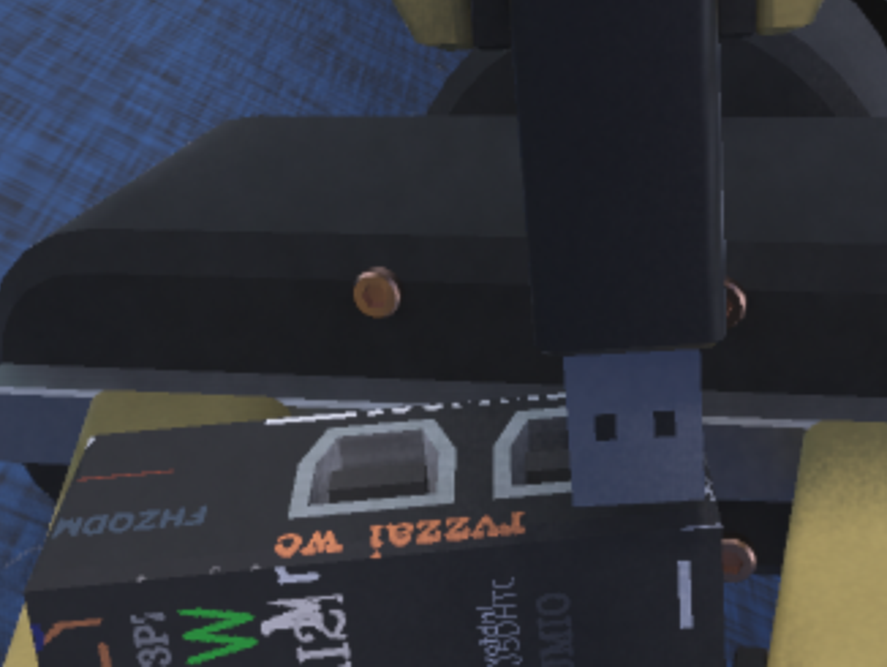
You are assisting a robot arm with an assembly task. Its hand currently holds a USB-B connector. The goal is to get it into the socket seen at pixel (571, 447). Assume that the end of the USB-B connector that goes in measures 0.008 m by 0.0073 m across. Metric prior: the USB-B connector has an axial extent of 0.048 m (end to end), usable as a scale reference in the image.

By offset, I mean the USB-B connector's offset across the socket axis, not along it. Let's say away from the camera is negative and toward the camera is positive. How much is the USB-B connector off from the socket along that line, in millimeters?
+7.2 mm

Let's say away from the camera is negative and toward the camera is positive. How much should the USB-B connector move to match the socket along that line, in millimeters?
-7.2 mm

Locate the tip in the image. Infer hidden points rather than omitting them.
(637, 470)

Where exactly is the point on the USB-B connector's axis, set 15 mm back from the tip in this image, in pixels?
(626, 256)

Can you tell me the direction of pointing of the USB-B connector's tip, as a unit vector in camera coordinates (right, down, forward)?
[0.04, 0.95, 0.32]

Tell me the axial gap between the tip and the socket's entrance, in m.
0.0029

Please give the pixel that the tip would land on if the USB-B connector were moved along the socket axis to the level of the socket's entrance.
(639, 509)

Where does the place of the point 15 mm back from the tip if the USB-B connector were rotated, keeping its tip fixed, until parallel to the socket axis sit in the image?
(626, 256)
